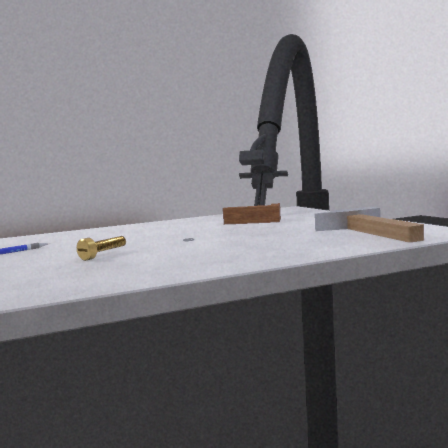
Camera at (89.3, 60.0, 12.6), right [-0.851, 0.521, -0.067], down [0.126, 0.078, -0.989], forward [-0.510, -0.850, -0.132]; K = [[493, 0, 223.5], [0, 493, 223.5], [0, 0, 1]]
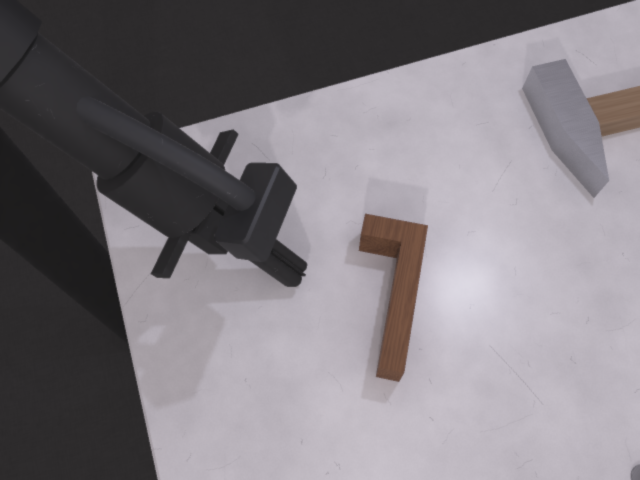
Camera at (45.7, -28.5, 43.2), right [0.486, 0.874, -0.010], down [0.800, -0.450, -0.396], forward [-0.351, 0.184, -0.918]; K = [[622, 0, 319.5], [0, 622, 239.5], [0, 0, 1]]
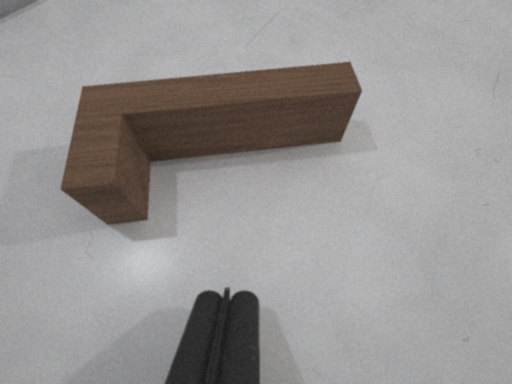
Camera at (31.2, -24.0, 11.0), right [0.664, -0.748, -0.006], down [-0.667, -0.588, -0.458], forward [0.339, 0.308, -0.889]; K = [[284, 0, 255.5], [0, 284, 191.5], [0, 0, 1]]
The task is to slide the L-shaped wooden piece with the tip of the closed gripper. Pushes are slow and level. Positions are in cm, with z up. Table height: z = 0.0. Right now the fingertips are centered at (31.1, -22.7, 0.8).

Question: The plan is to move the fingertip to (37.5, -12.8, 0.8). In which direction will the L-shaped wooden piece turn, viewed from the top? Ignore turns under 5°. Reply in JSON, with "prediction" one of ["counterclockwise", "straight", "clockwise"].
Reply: {"prediction": "clockwise"}
